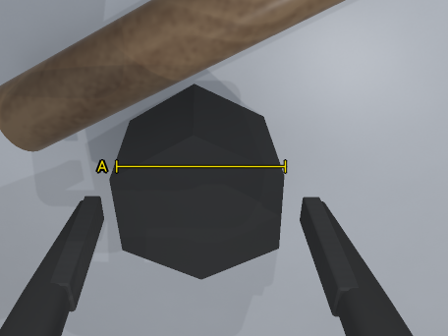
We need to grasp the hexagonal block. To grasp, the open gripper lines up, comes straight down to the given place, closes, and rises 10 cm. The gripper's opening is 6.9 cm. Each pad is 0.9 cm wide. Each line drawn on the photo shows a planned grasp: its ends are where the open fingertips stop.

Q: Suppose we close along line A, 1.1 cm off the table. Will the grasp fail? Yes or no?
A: No
